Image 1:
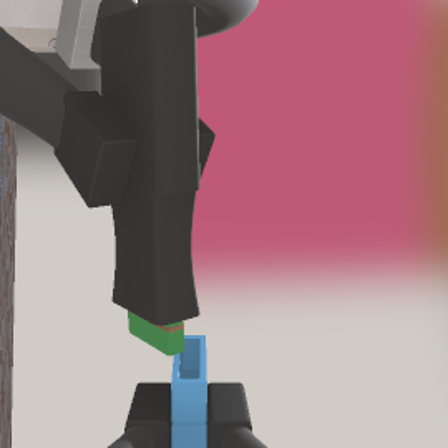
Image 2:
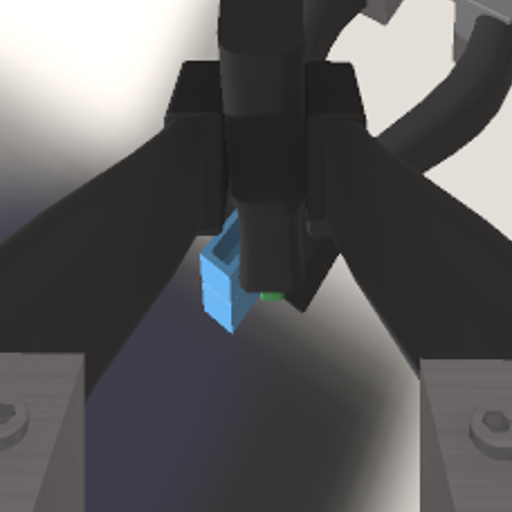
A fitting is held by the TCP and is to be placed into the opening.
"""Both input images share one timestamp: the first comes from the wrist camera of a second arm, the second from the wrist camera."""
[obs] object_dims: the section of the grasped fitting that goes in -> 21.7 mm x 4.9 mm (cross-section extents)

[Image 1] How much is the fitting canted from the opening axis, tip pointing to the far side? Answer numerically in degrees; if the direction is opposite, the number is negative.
-4

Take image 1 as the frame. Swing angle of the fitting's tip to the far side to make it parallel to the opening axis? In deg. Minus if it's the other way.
+4

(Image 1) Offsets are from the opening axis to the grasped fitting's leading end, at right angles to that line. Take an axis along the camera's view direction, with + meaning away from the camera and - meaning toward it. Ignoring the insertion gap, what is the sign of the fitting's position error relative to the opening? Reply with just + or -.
+

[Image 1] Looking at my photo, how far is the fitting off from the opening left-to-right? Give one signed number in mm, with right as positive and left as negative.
-9.2 mm

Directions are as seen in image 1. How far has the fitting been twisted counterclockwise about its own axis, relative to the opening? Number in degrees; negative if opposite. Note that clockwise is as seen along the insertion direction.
+36

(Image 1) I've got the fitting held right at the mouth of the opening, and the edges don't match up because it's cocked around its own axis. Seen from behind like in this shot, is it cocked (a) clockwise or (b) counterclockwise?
b

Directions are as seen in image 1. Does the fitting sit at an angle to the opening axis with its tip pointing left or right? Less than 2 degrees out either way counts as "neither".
neither

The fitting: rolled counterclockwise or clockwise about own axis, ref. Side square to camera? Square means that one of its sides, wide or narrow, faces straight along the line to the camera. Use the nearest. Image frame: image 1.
counterclockwise
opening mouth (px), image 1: x=189, y=357
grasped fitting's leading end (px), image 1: x=155, y=341
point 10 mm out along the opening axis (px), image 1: x=189, y=321
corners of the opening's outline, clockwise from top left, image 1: x=181, y=338, x=200, y=338, x=200, y=378, x=178, y=378
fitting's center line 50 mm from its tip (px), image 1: x=149, y=157
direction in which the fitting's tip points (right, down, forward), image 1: [0.02, 0.99, 0.10]
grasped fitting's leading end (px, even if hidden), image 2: x=272, y=249
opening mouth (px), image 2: x=249, y=220
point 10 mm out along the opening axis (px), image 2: x=248, y=193
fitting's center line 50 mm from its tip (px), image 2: x=267, y=111
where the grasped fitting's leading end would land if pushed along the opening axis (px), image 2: x=272, y=256
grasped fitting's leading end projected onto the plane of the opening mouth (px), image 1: x=155, y=351

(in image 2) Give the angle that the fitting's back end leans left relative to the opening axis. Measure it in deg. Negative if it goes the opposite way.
+1

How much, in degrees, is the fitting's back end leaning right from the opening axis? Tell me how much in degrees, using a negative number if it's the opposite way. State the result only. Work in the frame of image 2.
-1
